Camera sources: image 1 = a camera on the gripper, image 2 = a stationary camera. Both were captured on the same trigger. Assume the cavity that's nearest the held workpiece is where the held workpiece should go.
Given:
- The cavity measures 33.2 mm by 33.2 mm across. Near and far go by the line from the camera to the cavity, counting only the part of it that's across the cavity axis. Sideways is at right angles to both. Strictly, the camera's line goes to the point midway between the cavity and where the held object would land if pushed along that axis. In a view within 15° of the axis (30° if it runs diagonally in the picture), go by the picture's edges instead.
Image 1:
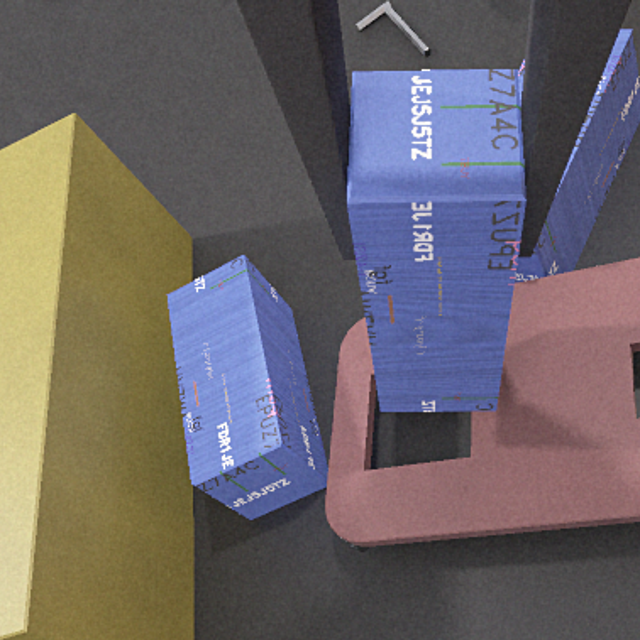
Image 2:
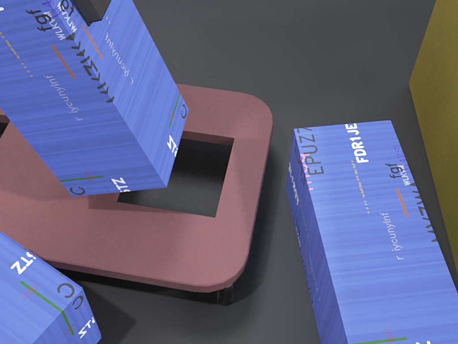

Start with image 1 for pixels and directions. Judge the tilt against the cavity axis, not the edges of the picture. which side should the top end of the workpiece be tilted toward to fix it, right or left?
left
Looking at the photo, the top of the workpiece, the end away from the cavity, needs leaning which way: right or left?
left
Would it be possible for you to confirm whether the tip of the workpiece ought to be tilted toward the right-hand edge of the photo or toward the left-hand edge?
It ought to be tilted toward the right-hand edge.
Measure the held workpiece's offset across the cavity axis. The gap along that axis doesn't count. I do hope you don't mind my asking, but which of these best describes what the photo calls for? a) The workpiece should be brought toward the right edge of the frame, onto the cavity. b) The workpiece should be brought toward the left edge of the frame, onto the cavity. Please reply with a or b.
b
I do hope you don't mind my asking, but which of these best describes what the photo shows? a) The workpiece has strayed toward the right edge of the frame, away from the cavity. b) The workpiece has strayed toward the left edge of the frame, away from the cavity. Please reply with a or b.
a
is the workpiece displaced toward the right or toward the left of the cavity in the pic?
toward the right
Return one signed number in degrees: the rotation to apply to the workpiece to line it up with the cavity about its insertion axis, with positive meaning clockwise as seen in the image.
2.0
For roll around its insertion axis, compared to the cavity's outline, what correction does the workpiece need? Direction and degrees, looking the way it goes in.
Clockwise 2.0°
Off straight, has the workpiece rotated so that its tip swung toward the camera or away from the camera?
Away from the camera
